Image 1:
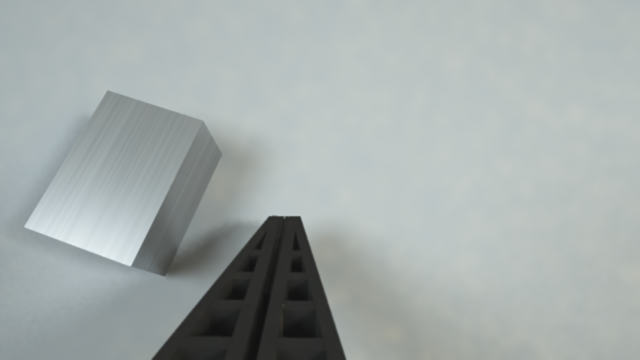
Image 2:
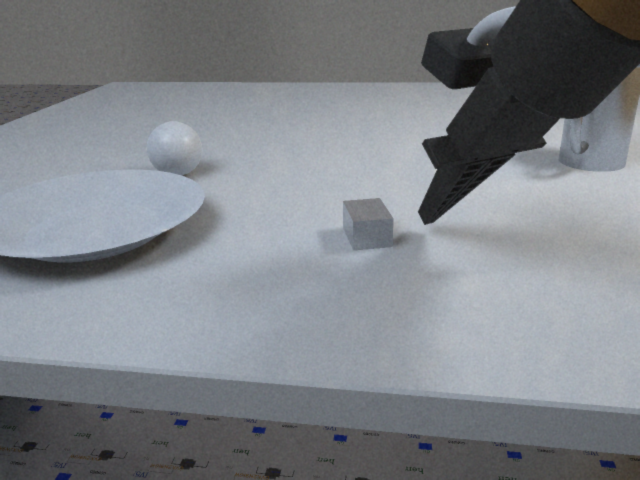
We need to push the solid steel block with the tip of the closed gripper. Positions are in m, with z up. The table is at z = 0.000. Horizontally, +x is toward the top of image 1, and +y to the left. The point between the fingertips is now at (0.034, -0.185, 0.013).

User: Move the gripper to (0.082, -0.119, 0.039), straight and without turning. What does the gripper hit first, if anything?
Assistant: The solid steel block

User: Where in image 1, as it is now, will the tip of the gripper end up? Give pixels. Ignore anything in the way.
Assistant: (33, 39)

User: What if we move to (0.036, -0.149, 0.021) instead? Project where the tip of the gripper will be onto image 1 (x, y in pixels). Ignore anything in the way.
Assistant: (149, 224)

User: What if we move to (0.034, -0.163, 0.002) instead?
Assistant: (218, 243)

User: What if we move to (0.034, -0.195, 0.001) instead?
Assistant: (321, 243)
